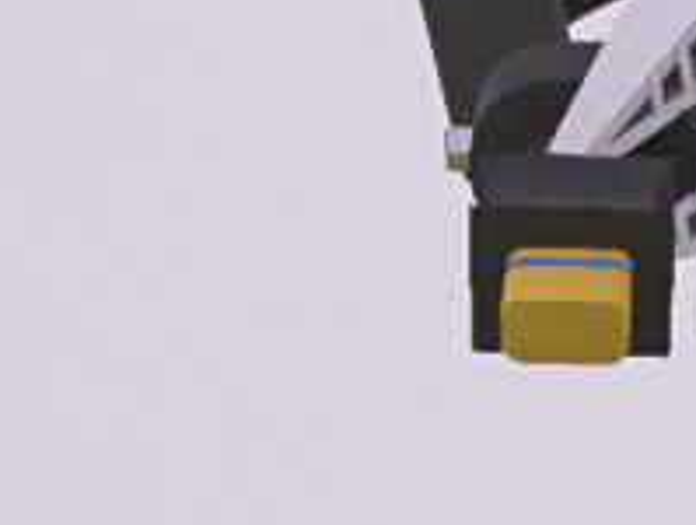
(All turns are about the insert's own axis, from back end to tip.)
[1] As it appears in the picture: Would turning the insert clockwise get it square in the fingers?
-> no
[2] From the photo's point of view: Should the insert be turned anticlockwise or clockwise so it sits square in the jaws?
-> anticlockwise
